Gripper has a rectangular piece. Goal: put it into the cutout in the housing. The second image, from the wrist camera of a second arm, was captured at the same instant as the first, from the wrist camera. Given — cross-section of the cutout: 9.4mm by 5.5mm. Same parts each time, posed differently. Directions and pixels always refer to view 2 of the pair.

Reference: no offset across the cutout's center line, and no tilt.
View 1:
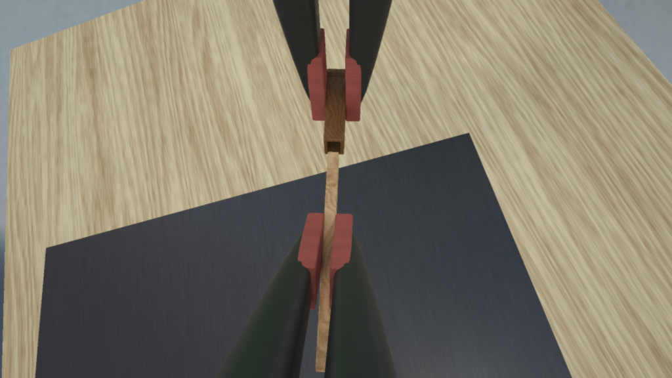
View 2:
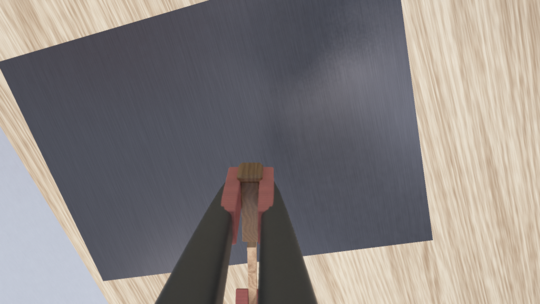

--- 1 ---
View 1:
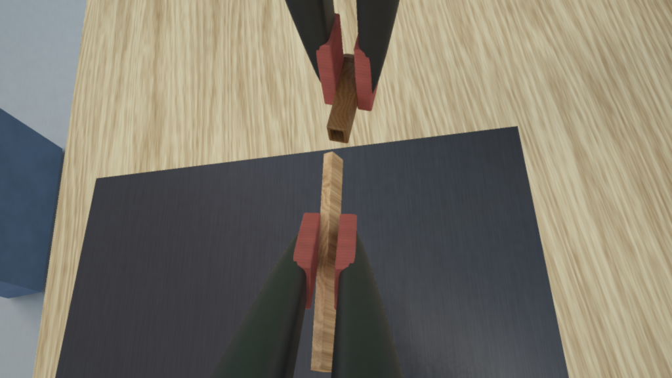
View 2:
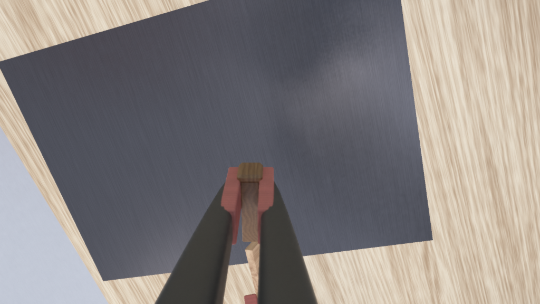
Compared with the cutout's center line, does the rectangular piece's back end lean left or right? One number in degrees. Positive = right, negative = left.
11

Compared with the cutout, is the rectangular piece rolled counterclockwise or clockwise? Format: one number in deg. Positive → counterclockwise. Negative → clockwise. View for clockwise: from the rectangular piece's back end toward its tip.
28

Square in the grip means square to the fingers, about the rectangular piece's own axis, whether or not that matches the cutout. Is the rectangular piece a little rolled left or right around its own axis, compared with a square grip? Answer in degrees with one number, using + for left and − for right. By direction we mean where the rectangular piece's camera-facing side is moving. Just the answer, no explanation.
31
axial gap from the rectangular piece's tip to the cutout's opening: 8.4 mm

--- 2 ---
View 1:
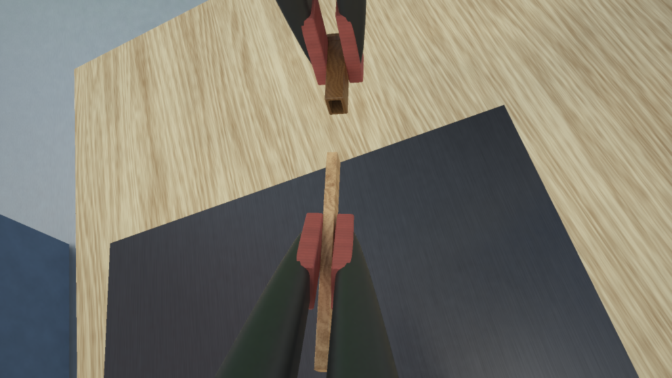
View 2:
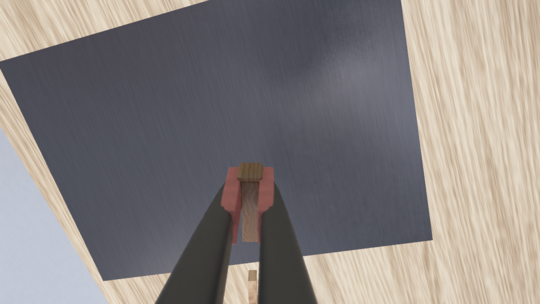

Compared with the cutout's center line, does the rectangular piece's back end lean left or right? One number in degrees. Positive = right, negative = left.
0

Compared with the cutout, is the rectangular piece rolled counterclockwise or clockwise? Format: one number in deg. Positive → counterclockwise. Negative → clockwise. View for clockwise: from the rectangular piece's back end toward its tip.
0

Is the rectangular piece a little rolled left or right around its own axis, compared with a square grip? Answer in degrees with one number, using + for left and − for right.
8
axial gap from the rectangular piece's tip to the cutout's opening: 24.7 mm

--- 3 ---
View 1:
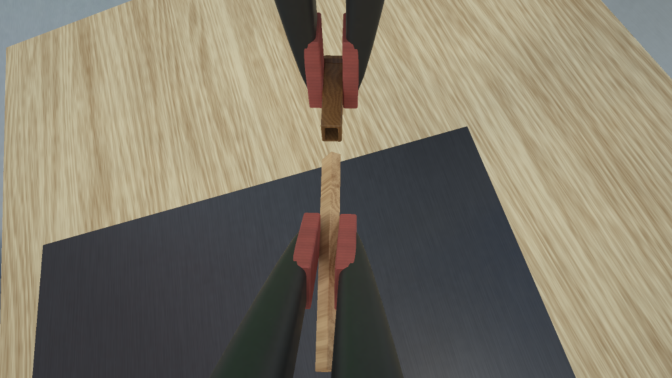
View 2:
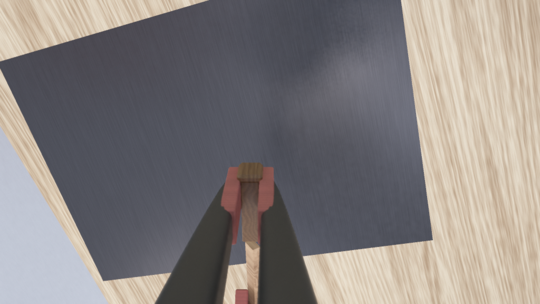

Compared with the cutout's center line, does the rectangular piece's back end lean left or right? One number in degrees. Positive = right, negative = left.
1

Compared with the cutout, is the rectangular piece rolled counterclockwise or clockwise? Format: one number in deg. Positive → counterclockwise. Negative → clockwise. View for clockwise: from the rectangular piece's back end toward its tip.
-31

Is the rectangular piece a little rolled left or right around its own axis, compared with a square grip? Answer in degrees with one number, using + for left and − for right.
-31
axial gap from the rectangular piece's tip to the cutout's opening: 8.5 mm

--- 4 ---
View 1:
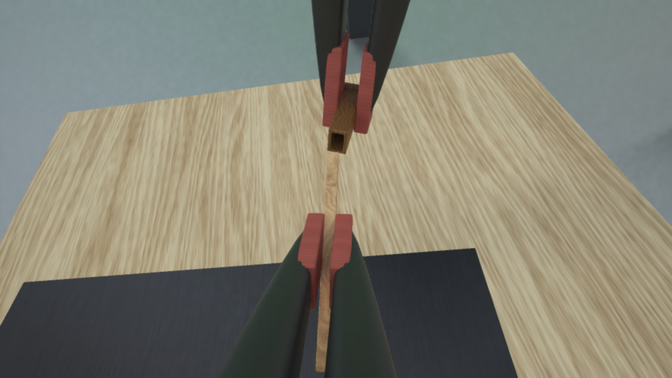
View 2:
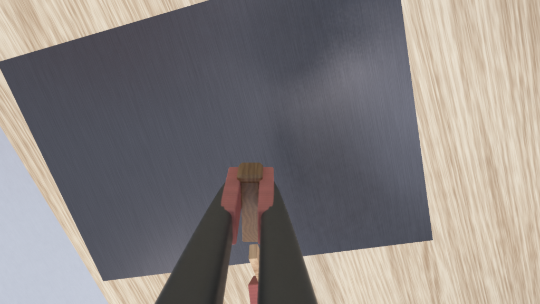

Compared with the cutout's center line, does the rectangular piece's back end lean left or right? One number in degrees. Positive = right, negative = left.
12

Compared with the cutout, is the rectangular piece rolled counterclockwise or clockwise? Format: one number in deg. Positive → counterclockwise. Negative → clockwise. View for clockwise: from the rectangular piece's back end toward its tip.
3

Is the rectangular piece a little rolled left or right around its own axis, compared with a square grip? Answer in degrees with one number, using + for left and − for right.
0
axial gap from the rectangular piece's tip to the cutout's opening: 9.7 mm

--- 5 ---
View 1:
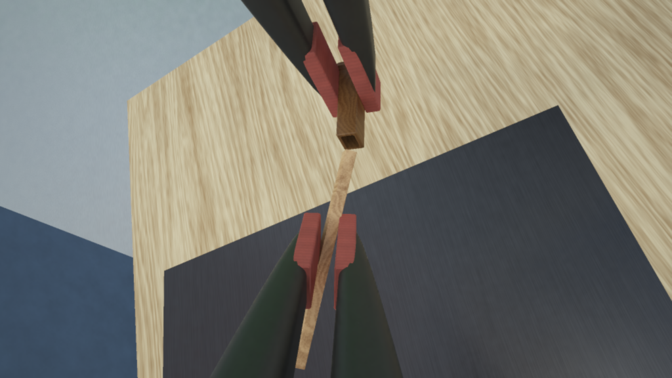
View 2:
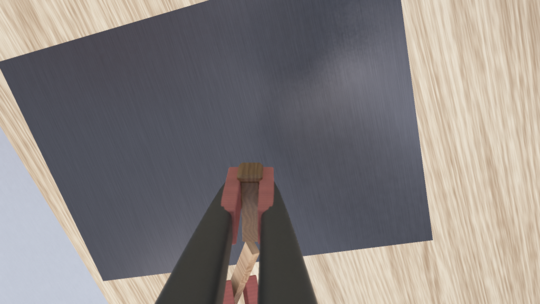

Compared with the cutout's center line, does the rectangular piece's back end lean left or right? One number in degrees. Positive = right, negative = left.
-16

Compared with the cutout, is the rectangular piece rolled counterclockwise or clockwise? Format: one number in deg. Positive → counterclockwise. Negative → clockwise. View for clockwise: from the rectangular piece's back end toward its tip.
-30

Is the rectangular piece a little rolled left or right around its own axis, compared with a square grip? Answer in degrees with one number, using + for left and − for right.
-12
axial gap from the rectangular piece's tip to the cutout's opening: 5.7 mm
